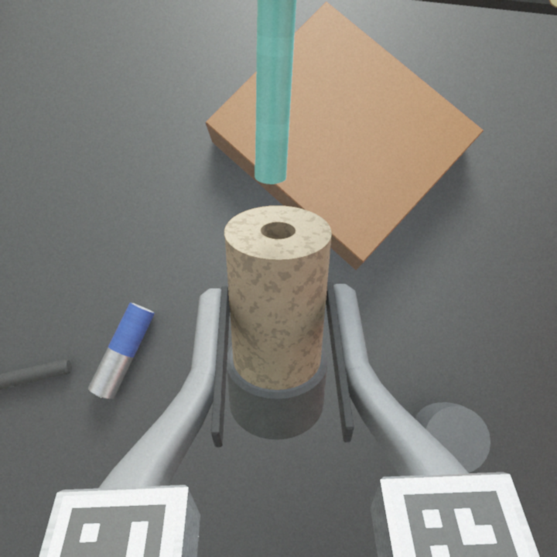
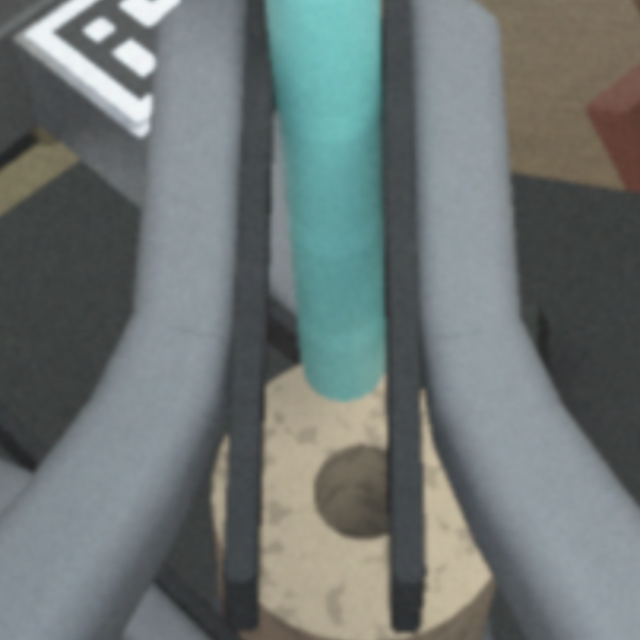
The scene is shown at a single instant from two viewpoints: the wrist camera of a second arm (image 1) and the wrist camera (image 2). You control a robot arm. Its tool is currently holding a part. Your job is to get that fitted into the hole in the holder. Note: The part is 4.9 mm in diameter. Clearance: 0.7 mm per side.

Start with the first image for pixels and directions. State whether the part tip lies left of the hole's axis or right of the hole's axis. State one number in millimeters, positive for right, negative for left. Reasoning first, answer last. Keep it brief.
Tip at (270, 176), hole at (278, 230)
Gap along the axis ≈ 11.6 mm
Pushed straight in, it lands at (270, 240)
Its miss has a component of 7.3 px left
Scale that way ≈ 5.75 px/mm
Offset = 7.3 / 5.75 = 1.3 mm
Answer: -1.3
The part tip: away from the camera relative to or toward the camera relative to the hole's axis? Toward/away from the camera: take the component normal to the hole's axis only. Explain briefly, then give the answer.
The first image: tip at (270, 176), hole at (278, 230)
The second image: tip at (343, 362), hole at (362, 491)
Let g be the gap along the axis, d the offset away from the first image's camera, and s the offset to the right in the first image
s ≈ -1.3 mm
In the first image it looks 8.3 mm out along the axis: 0.87 g + 0.49 d = 8.3
In the second image it looks 7.2 mm out along the axis: 0.36 g - 0.62 d - 0.7 s = 7.2
Solving: g = 11.5 mm, d = -3.5 mm
Answer: Toward
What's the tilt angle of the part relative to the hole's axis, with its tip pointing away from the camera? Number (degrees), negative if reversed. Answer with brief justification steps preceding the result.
If it were straight, the part would be seen about 67° from end-on
It's seen about 65° from end-on
Its tail end leans 67 - 65 = 2° toward the camera, so its tip points away from the camera
Answer: 2
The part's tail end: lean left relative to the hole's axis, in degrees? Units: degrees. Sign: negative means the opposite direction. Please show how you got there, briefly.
Tip at (270, 176)
20 mm back along its center line: (275, 35)
If it were straight, that would be at (270, 34)
The difference has a component of 5.2 px right
At about 7.61 px/mm, that's 5.2 / 7.61 = 0.7 mm
Its tail end leans asin(0.7 / 20) = 2° that way, so its tip points left
Answer: -2
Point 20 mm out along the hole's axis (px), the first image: (279, 115)
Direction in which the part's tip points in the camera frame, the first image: [-0.05, 0.79, 0.61]
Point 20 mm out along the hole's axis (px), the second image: (374, 355)
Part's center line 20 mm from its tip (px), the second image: (334, 194)
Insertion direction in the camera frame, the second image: [-0.02, 0.58, 0.82]
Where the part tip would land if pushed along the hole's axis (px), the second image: (339, 439)
